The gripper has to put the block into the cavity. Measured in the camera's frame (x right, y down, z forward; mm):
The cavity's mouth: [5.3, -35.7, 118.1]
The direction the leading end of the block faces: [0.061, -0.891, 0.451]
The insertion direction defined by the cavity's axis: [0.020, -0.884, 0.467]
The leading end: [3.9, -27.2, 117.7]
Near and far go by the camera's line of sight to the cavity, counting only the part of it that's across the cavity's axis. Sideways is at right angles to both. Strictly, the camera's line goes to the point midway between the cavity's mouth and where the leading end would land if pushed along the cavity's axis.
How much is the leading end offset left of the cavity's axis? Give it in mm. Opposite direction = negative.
1.4
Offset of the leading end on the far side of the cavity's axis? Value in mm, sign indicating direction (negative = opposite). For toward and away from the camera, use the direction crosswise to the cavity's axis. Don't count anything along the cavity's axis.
3.6
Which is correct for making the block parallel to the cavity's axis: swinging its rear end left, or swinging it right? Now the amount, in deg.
2.4° right
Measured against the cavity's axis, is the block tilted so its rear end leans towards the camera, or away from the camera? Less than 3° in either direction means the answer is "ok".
ok
